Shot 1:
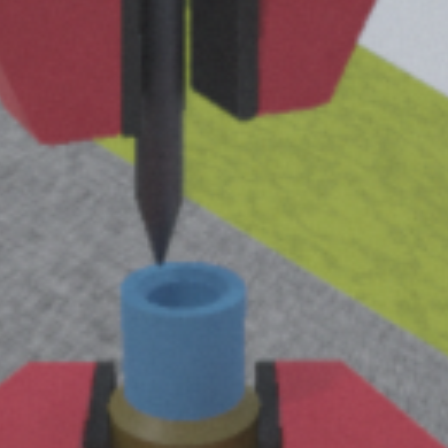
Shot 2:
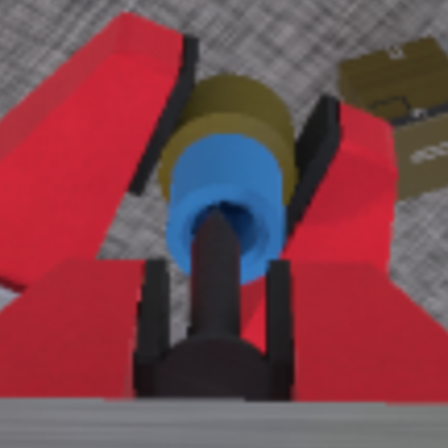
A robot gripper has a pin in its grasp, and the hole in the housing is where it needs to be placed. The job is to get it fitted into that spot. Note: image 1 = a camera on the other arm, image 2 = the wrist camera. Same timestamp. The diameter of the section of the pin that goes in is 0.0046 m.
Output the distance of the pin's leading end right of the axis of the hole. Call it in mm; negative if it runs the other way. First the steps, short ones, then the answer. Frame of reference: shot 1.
Tip at (159, 264), hole at (182, 287)
Gap along the axis ≈ 1.0 mm
Pushed straight in, it lands at (160, 274)
Its miss has a component of 22.5 px left
Scale that way ≈ 10.7 px/mm
Offset = 22.5 / 10.7 = 2.1 mm
Answer: -2.1

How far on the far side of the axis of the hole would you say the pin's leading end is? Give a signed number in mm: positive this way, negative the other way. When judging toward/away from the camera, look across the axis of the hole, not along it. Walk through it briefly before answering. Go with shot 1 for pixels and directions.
Shot 1: tip at (159, 264), hole at (182, 287)
Shot 2: tip at (216, 210), hole at (224, 236)
Let g be the gap along the axis, d the offset away from shot 1's camera, and s the offset to the right in shot 1
s ≈ -2.1 mm
In shot 1 it looks 2.1 mm out along the axis: 0.9 g + 0.44 d = 2.1
In shot 2 it looks -2.5 mm out along the axis: 0.51 g - 0.81 d + 0.3 s = -2.5
Solving: g = 0.9 mm, d = 2.9 mm
Answer: 2.9
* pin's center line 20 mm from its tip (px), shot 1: (159, 53)
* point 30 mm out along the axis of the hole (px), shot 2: (217, 425)
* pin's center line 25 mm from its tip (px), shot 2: (214, 361)
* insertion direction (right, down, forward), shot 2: [0.02, -0.53, 0.84]
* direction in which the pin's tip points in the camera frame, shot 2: [0.01, -0.54, 0.84]
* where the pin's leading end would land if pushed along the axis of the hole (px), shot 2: (216, 205)

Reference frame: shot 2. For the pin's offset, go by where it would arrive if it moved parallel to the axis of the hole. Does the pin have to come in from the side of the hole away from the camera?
No
